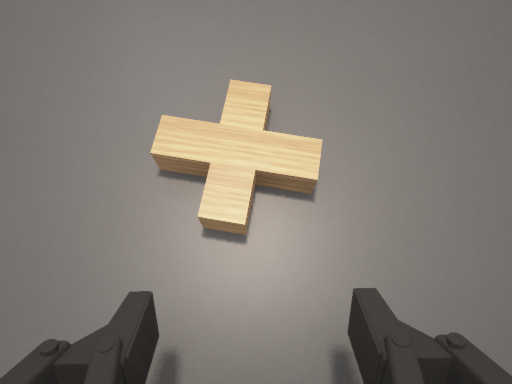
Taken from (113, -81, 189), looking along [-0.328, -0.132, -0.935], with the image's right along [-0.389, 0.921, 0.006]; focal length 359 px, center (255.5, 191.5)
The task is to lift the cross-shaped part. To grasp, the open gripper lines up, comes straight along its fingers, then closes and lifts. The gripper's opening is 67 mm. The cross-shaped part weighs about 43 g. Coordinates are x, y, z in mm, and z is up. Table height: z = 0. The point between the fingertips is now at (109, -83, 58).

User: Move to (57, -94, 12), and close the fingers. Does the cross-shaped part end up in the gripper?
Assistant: No.

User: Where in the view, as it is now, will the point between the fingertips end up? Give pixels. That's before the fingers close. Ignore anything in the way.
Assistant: (272, 210)

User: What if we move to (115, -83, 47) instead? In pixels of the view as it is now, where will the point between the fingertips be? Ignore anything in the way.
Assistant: (246, 331)

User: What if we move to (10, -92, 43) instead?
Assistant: (315, 105)
